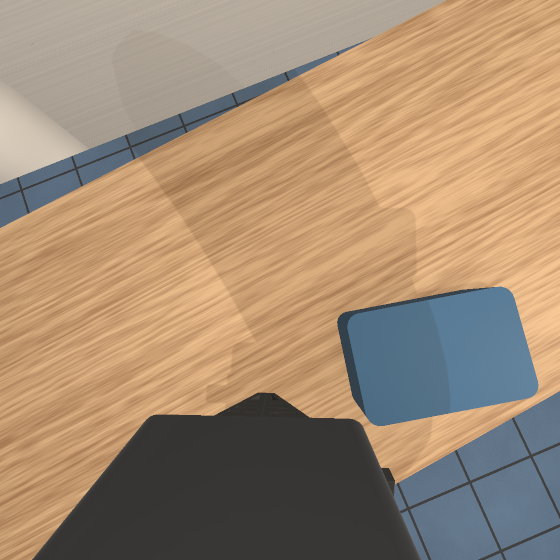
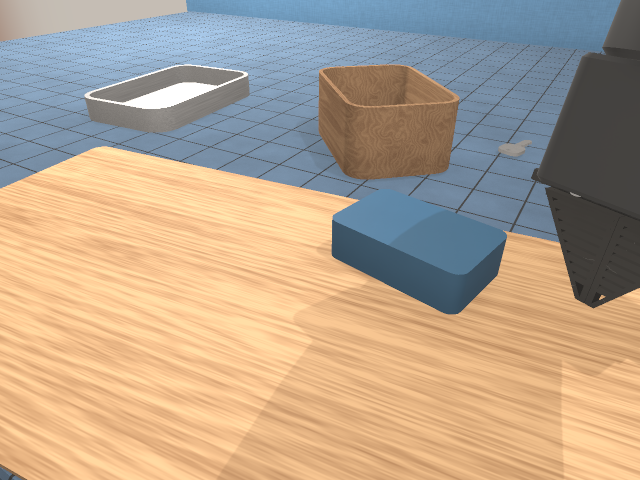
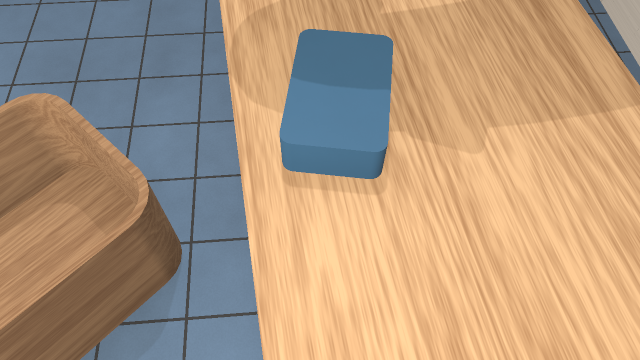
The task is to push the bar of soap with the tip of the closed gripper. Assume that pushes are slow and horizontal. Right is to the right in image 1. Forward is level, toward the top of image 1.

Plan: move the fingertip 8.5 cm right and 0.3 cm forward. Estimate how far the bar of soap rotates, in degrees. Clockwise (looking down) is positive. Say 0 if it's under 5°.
-26
